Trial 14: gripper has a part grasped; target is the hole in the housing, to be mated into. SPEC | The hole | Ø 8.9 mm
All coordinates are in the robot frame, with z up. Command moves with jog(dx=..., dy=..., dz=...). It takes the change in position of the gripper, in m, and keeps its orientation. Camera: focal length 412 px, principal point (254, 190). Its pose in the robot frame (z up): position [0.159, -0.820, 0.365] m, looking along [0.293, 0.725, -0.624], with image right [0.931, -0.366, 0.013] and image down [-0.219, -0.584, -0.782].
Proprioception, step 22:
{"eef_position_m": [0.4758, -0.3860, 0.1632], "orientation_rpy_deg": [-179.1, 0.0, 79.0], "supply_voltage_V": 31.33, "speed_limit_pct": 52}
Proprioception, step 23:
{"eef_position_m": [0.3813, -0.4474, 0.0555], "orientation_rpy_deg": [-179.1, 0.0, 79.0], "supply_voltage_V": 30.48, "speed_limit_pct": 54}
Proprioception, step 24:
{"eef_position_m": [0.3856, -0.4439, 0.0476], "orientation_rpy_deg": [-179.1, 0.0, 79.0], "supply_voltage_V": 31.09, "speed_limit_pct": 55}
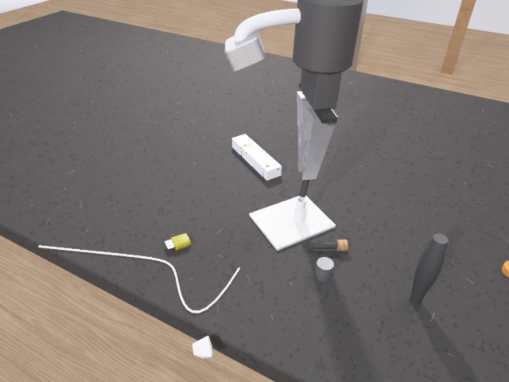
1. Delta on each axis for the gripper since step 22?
[-0.0902, -0.0579, -0.1156]
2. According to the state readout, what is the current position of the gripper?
[0.3856, -0.4439, 0.0476]
